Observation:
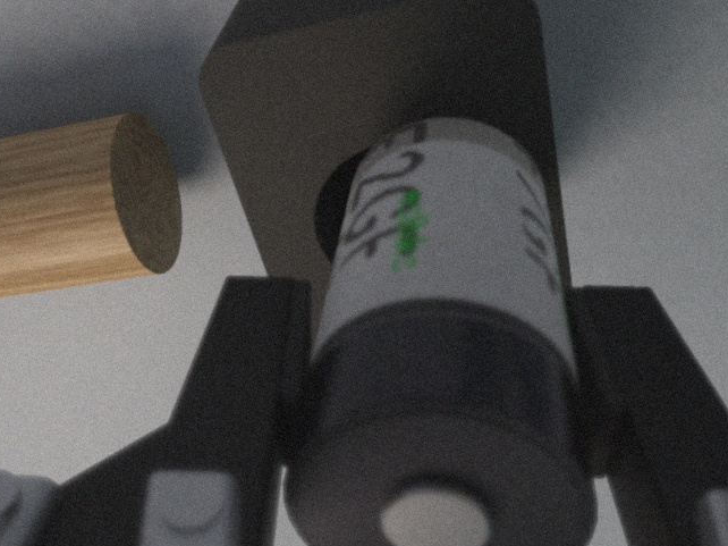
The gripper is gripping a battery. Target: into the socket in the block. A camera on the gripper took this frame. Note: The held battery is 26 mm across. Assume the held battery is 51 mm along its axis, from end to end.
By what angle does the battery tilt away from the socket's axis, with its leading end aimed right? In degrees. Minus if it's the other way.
3

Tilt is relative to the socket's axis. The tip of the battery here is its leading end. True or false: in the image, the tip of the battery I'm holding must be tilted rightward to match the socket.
False

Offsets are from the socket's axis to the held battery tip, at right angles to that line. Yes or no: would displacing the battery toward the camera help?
No

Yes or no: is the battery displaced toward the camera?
Yes

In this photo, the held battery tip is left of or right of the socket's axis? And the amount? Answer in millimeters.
5.8 mm right

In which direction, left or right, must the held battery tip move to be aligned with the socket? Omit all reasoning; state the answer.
left

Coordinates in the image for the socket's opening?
(405, 223)

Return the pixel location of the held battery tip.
(446, 204)

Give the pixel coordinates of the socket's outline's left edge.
(314, 226)

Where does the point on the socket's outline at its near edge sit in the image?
(400, 141)

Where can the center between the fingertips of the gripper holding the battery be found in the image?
(434, 316)

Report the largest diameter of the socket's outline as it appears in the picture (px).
183

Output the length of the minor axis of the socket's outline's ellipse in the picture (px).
154

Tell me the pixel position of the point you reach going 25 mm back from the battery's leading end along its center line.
(442, 323)

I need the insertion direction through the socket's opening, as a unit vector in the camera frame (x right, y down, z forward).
[0.08, -0.55, 0.83]

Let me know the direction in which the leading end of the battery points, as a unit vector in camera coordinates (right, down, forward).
[0.14, -0.55, 0.83]

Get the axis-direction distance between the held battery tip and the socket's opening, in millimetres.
7.0

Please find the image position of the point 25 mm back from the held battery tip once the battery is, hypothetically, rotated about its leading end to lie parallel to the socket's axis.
(455, 324)

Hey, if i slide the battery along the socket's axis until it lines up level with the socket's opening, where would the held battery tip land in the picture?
(444, 179)

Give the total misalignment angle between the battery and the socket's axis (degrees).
3
